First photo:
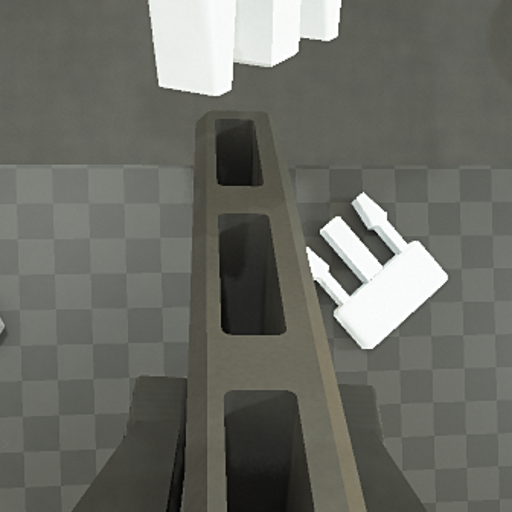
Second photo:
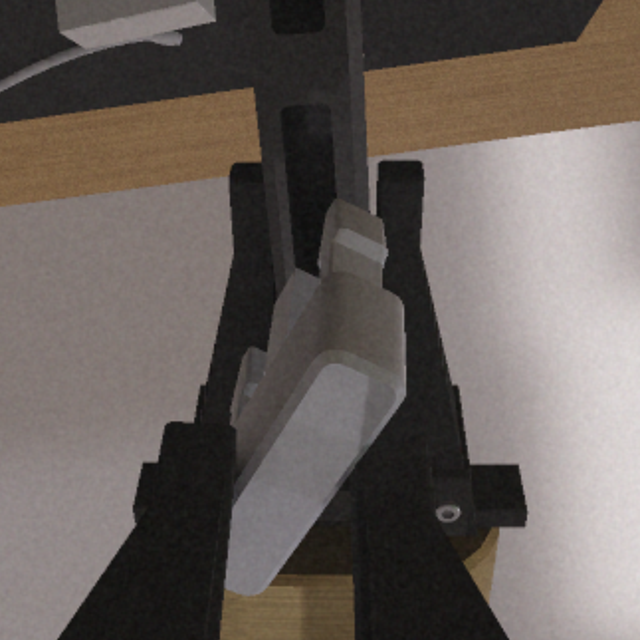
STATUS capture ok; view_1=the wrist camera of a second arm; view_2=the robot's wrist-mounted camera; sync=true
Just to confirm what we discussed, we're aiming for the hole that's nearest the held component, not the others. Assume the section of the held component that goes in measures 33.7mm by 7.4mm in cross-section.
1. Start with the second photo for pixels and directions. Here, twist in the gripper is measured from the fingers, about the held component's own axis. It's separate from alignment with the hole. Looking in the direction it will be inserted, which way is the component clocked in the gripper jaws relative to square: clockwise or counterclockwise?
Clockwise

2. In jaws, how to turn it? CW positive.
-23°

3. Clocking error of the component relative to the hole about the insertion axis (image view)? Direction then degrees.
CW 31 deg

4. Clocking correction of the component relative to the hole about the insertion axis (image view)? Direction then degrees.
CCW 31 deg

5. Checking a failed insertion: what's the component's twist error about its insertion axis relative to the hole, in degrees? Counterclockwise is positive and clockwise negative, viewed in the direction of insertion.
-31°

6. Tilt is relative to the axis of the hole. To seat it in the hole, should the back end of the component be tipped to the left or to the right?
right

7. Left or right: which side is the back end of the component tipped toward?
Left
